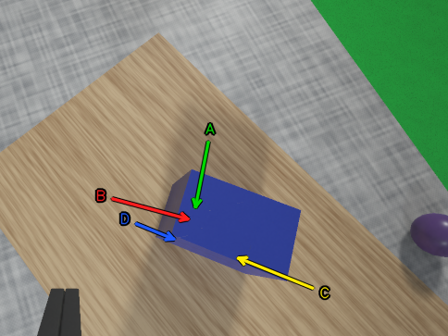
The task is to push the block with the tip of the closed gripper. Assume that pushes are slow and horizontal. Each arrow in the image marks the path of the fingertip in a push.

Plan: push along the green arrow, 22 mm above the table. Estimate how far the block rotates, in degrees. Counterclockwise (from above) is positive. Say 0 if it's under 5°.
37
